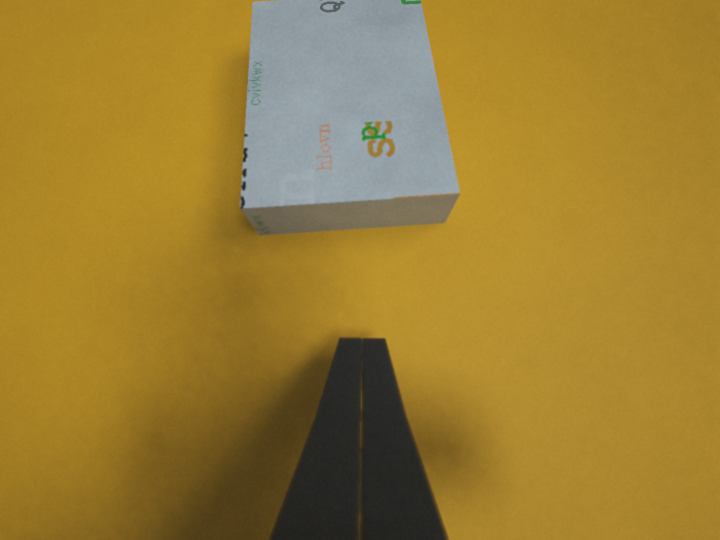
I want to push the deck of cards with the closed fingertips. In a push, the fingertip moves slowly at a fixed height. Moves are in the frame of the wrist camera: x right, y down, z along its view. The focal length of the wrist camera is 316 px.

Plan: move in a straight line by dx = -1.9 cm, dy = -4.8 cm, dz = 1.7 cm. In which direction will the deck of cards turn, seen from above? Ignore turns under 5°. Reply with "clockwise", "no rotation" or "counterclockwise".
clockwise

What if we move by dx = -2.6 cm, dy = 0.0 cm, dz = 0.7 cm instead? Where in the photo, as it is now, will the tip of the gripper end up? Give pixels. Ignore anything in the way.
[278, 344]
